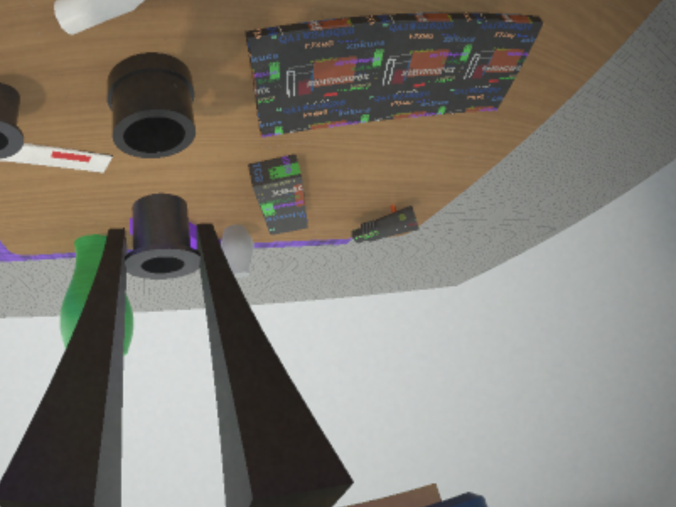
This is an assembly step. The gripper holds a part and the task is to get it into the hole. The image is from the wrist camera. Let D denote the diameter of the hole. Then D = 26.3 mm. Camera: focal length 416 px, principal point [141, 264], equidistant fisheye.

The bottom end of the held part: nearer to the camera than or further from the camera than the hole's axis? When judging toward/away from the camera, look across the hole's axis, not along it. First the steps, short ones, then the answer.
Leading end at [159, 207], hole at [154, 135]
Gap along the axis ≈ 29.2 mm
Pushed straight in, it lands at [154, 149]
Its miss has a component of 13.8 px further from the camera
Scale that way ≈ 1.31 px/mm
Offset = 13.8 / 1.31 = 10.5 mm
Answer: further
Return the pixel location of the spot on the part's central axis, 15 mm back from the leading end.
[161, 240]
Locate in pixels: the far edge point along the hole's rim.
[155, 152]
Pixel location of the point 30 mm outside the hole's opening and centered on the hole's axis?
[159, 198]
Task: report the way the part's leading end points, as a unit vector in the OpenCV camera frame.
[-0.03, -0.92, 0.38]
